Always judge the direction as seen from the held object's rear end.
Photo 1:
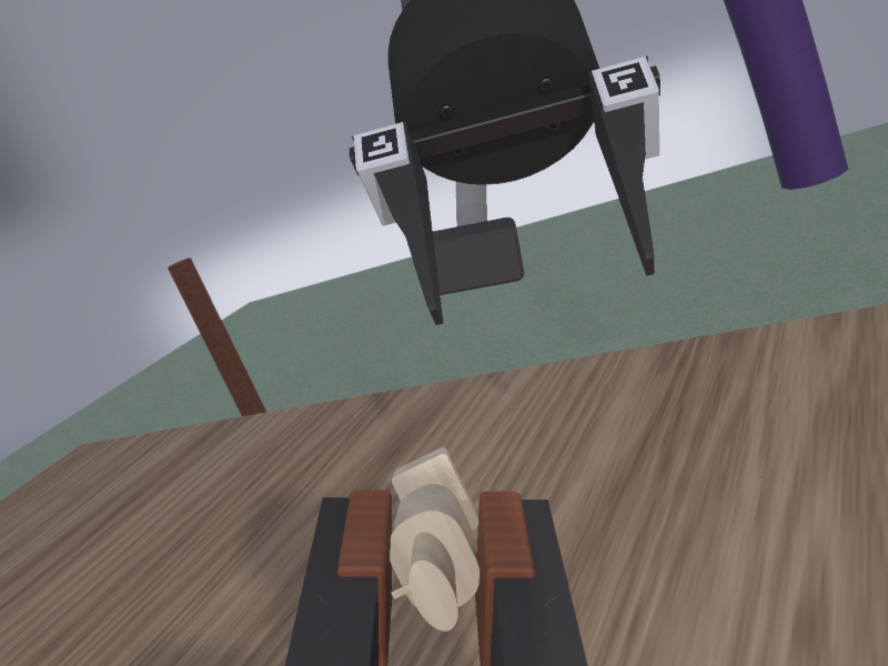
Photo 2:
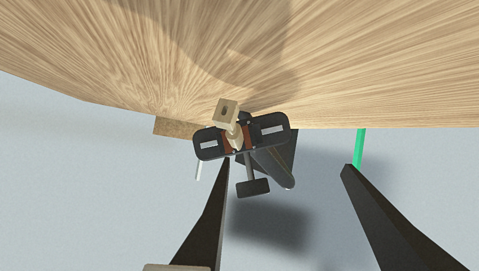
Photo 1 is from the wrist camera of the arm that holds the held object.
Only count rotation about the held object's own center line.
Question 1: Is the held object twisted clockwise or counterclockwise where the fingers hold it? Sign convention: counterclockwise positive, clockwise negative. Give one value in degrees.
26.6
